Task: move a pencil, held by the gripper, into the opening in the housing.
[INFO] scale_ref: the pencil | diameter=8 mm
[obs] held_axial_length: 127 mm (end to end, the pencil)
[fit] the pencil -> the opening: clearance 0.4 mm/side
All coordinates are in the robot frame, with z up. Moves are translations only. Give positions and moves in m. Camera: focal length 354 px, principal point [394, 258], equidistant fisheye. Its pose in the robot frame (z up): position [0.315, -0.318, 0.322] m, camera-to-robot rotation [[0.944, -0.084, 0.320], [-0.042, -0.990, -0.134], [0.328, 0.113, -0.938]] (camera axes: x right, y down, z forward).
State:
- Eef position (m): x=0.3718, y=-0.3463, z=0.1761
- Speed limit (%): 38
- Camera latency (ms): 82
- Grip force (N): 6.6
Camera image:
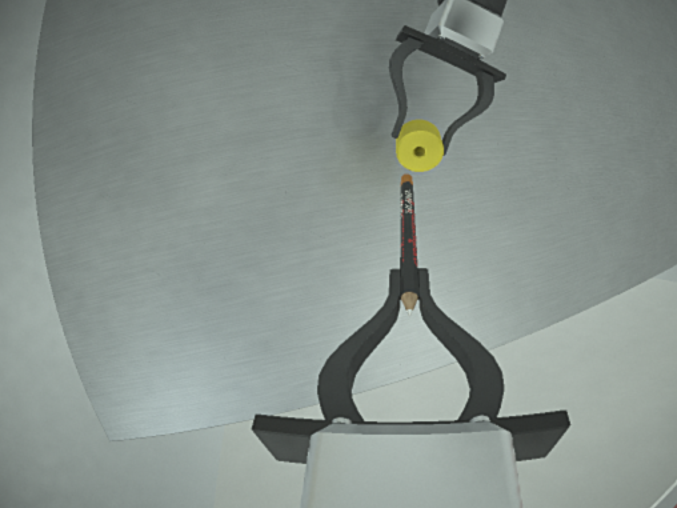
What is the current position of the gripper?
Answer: x=0.3718, y=-0.3463, z=0.1761

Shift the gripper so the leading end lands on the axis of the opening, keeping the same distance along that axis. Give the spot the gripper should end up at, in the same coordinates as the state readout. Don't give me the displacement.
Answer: x=0.3804, y=-0.3428, z=0.1824
